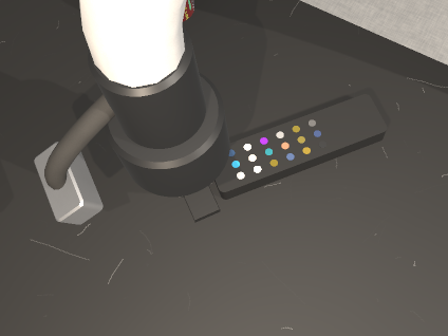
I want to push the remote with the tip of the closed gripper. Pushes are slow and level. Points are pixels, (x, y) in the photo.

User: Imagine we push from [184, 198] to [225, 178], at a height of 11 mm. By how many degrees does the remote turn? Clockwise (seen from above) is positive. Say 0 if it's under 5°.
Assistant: 0
